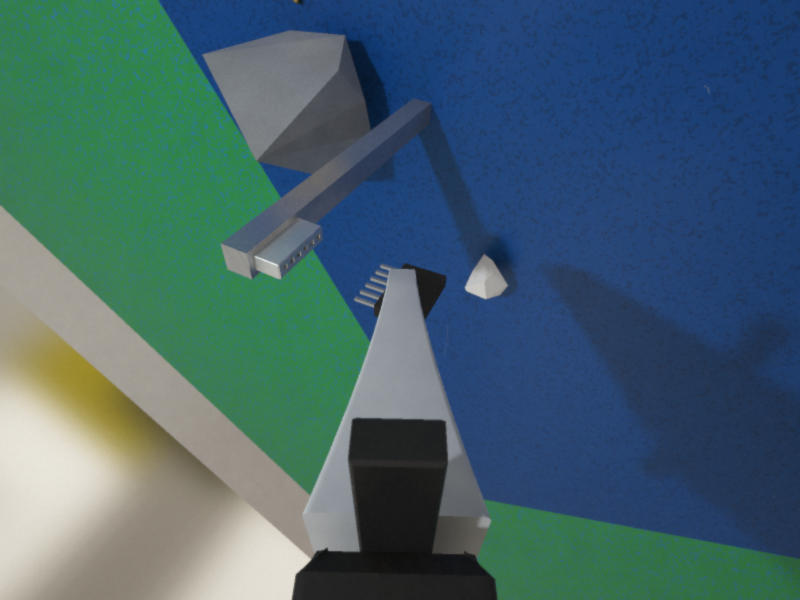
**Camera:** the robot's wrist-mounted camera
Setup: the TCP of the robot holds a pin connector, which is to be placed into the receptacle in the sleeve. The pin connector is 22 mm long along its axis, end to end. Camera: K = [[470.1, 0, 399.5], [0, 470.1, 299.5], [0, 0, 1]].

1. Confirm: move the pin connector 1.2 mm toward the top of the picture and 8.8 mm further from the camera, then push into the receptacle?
No. That move goes the wrong way. Tilt the pin connector's rear end 2° toward the bottom of the picture, pivoting on its leading end. Shift the pin connector 1.2 mm toward the top of the picture and 8.8 mm nearer to the camera. Then guide it straight in.
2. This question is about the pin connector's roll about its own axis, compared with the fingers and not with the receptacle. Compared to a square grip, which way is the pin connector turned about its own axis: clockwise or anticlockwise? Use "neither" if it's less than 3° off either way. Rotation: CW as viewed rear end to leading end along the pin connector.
neither
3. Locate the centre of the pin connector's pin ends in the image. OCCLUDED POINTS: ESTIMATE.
[368, 281]
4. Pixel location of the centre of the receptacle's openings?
[302, 252]
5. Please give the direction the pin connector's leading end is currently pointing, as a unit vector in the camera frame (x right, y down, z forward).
[-0.90, -0.31, 0.30]
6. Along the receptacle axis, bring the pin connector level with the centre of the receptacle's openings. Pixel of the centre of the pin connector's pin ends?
[313, 260]
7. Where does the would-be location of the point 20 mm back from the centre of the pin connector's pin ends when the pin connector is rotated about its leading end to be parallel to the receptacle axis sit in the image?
[425, 303]
